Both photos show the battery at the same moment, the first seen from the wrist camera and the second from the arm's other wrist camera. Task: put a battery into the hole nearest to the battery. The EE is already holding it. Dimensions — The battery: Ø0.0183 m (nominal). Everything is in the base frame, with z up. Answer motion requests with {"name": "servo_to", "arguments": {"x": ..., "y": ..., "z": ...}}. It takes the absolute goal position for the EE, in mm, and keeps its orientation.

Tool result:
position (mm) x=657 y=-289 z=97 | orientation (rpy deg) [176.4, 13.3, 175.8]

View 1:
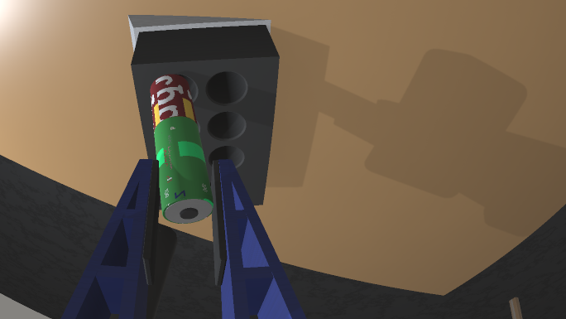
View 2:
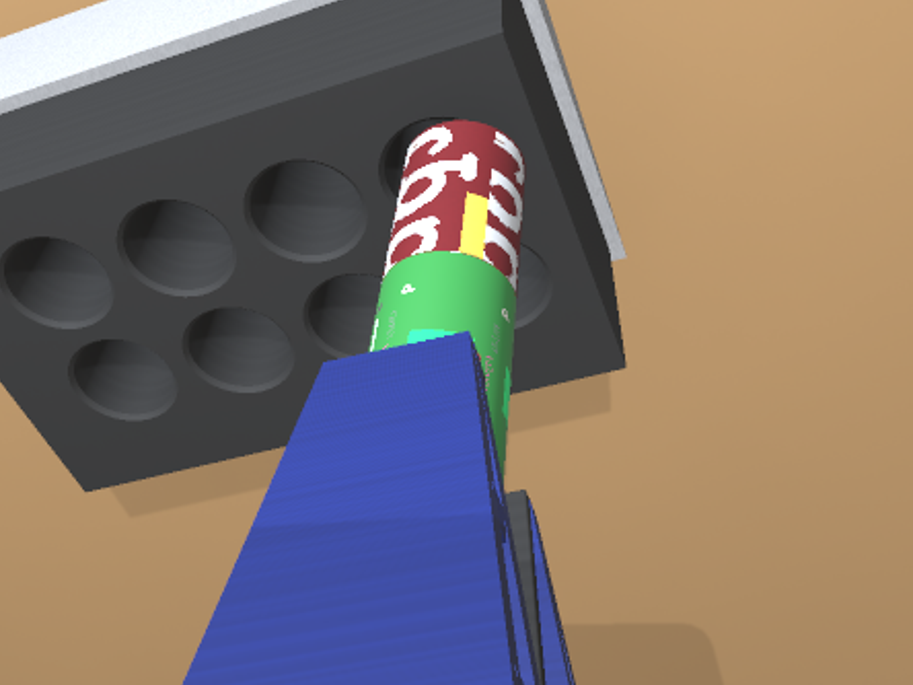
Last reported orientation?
[176.4, 13.3, 175.8]
